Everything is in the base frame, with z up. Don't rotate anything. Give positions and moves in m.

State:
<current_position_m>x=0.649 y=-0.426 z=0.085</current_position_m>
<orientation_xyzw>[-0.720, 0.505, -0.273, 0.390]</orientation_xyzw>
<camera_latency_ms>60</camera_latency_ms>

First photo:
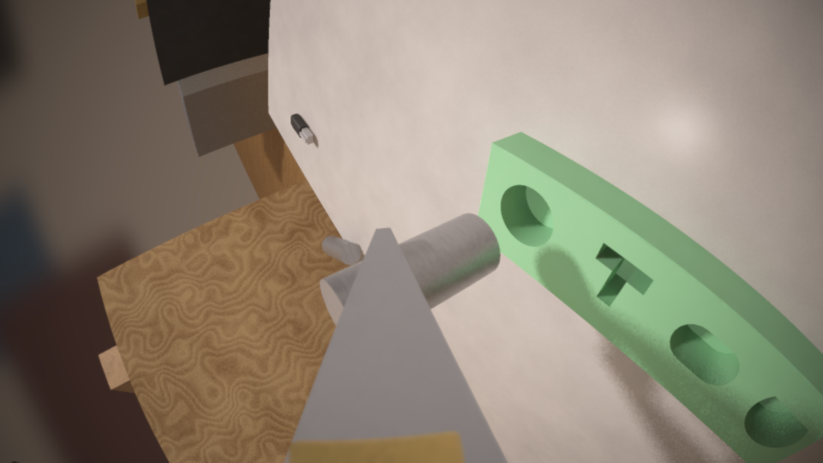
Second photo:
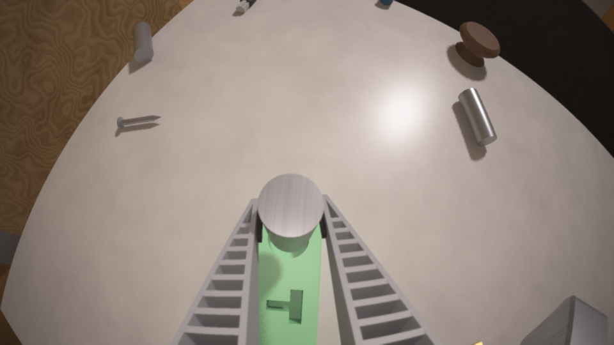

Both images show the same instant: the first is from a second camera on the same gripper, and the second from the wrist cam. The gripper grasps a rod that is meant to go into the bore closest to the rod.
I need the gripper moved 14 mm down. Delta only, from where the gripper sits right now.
x=0.000 y=0.000 z=-0.014
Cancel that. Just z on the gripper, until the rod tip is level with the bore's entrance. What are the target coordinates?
x=0.649 y=-0.426 z=0.054
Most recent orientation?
[-0.720, 0.505, -0.273, 0.390]
